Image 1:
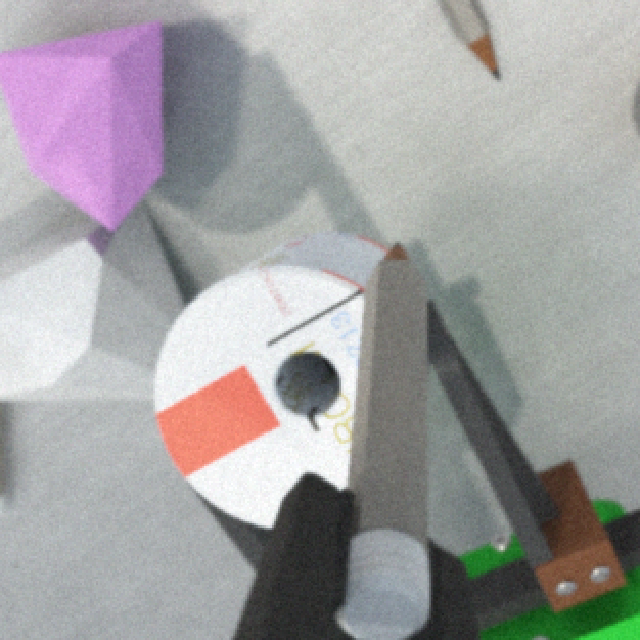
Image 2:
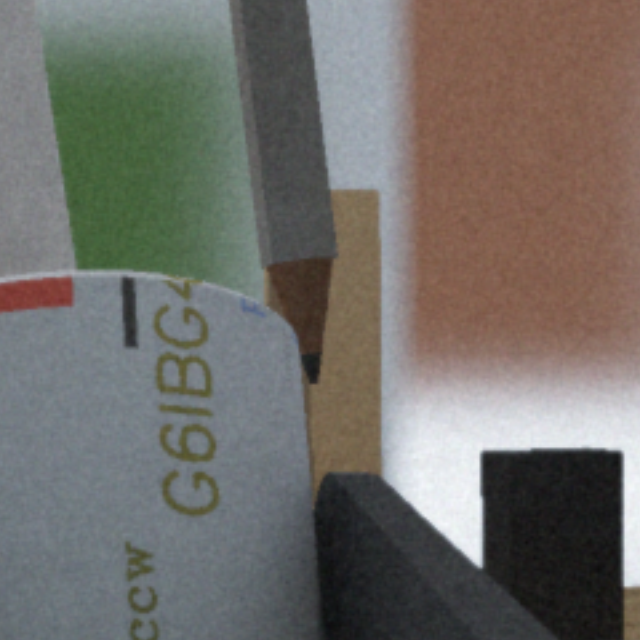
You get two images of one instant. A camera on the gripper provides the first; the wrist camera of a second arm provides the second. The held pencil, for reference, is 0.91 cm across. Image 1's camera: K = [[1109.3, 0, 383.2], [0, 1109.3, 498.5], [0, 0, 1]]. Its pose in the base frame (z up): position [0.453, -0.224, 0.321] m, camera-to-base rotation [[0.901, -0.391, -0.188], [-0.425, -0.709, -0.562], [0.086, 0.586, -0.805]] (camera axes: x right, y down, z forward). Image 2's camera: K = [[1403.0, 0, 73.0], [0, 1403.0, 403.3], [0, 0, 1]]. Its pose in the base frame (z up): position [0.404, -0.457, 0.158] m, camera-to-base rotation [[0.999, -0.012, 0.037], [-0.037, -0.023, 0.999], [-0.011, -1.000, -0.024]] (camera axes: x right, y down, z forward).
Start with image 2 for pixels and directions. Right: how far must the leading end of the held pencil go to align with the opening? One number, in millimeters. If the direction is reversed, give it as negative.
-21.0
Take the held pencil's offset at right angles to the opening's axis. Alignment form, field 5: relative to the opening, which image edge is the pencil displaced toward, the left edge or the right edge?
Right edge
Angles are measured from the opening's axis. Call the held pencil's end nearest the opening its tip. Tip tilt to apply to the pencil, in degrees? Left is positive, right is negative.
+3°
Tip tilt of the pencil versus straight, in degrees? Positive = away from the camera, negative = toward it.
+18°
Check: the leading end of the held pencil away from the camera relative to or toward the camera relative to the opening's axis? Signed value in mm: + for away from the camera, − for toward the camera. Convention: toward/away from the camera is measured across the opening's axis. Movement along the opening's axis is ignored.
18.0
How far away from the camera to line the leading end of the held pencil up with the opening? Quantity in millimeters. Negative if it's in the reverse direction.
-18.0
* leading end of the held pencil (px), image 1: [397, 245]
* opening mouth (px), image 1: [308, 385]
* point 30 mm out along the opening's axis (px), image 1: [279, 431]
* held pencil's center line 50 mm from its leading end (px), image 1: [390, 412]
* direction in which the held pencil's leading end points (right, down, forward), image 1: [0.03, -0.59, 0.80]
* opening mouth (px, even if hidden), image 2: [120, 359]
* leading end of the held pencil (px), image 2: [314, 384]
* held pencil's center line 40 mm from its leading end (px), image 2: [272, 43]
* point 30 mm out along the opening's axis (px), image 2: [109, 108]
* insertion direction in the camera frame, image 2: [0.03, 0.95, -0.32]
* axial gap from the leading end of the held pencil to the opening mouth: 1.9 mm
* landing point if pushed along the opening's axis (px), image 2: [315, 399]
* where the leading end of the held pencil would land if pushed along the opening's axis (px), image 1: [398, 243]
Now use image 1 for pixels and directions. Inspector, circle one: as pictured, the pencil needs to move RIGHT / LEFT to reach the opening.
Left
